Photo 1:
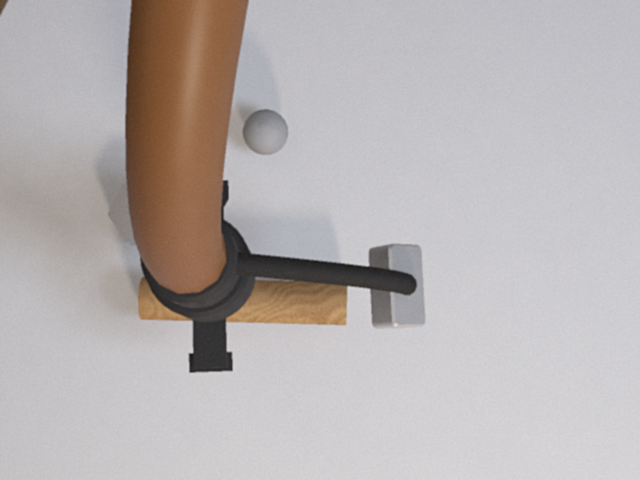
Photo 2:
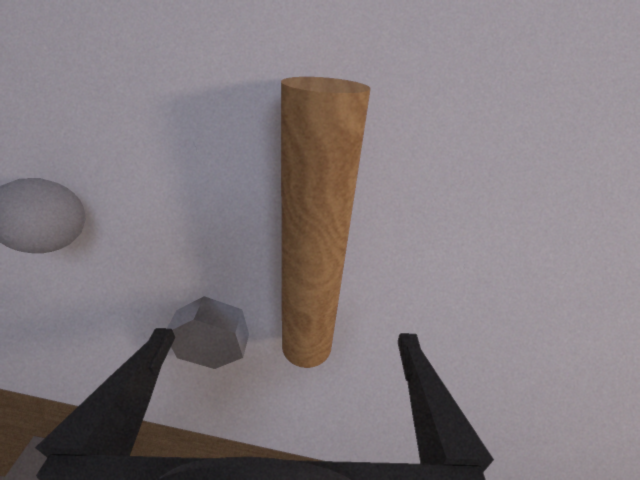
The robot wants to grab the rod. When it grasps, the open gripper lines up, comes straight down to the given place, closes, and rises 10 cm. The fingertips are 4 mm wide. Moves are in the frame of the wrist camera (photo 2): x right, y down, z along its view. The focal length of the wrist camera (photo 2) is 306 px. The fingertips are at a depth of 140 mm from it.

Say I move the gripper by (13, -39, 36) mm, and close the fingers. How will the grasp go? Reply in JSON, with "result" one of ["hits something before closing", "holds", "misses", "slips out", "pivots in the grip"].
{"result": "holds"}

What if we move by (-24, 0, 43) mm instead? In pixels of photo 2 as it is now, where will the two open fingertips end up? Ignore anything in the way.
(168, 310) and (338, 314)

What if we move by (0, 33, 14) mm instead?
(187, 390) and (390, 395)

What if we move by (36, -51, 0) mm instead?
(252, 222) and (477, 225)

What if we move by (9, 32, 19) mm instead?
(208, 383) and (405, 388)

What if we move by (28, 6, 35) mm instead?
(252, 324) and (431, 327)

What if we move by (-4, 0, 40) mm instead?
(199, 312) and (373, 315)

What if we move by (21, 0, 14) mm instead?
(229, 324) and (433, 328)
